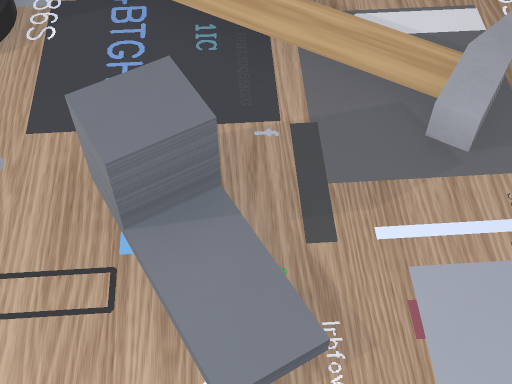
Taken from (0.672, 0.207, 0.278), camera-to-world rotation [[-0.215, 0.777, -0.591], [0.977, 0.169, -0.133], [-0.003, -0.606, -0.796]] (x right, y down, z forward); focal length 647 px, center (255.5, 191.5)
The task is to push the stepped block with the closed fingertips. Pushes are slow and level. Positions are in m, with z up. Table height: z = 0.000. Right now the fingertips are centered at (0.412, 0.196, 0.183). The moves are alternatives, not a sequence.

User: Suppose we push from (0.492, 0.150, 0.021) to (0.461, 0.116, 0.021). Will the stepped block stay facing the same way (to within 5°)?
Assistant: No

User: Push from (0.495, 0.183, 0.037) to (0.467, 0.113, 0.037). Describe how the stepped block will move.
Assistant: It slides, and turns counterclockwise by about 30° (seen from above).

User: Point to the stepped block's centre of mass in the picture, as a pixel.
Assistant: (167, 186)

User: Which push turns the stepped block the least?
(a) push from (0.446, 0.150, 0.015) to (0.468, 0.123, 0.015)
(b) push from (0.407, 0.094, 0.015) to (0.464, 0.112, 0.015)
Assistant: (b)
